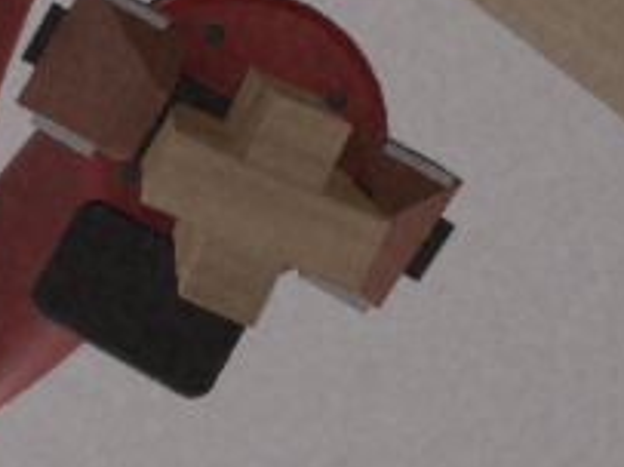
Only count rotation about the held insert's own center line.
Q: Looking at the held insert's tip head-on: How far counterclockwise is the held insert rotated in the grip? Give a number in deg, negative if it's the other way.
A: +6
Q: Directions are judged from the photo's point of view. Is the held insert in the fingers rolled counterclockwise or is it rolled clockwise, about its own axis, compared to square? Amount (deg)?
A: Counterclockwise, 6°
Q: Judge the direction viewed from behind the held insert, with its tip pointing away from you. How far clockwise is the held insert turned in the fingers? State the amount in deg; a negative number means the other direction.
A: +6
